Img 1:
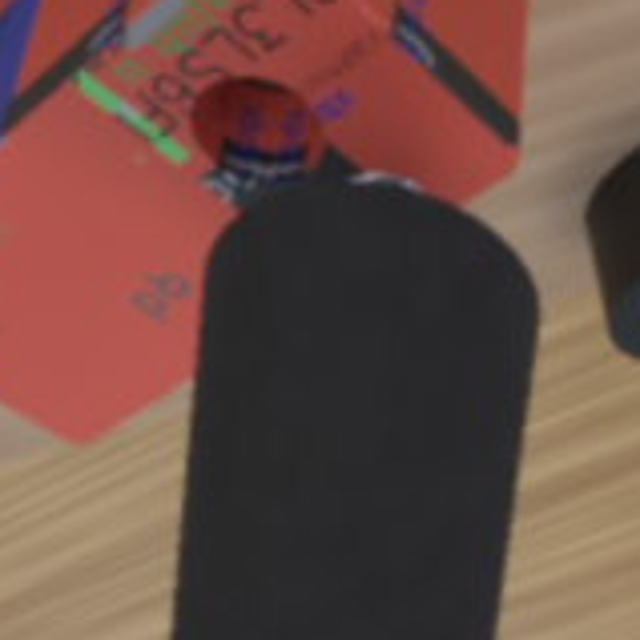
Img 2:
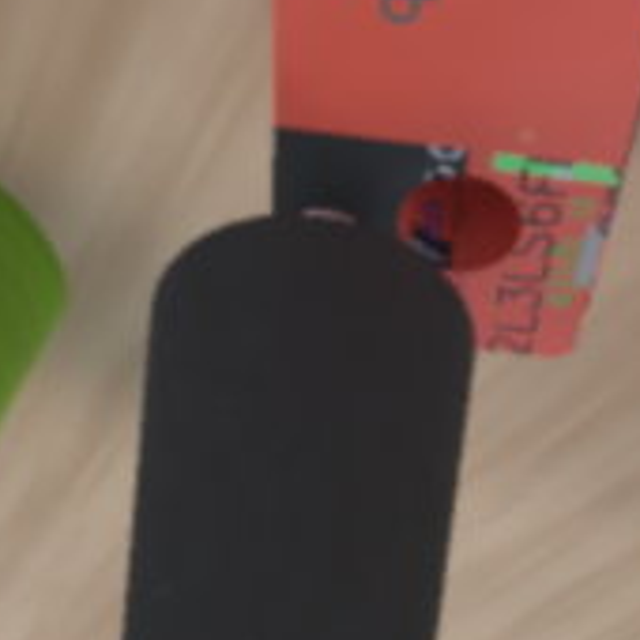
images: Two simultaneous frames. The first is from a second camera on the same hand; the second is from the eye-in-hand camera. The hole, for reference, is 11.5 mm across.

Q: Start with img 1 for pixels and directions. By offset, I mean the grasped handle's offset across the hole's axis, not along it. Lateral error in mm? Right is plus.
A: 11.9 mm
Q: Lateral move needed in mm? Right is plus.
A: -11.9 mm
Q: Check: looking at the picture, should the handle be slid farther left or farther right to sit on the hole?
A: Farther left
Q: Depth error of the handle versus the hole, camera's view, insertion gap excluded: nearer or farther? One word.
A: farther
